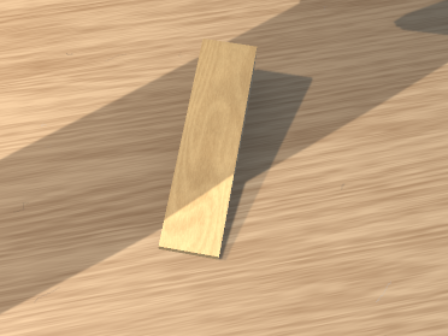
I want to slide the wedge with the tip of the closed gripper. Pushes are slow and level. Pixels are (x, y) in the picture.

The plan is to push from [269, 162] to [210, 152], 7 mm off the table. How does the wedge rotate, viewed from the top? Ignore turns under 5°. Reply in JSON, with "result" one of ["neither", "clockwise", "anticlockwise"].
{"result": "clockwise"}
